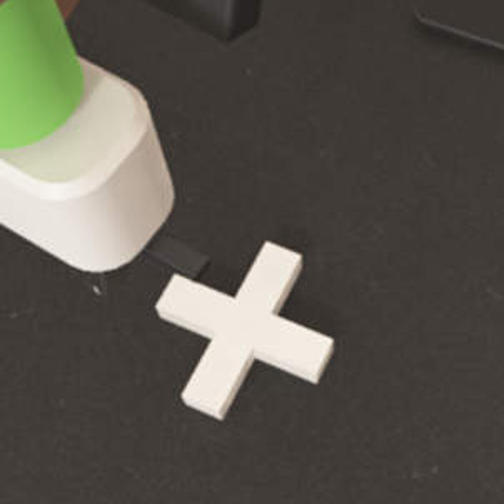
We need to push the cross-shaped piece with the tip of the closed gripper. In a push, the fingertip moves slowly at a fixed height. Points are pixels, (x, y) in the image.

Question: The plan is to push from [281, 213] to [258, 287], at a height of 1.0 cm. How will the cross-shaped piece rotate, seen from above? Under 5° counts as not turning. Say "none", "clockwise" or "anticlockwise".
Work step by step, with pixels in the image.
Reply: In the image, it goes mostly down.
The center of mass is at [244, 328].
The push's line passes through the center of mass.
Pushing down, through the center of mass, slides it with almost no turn.
Answer: none
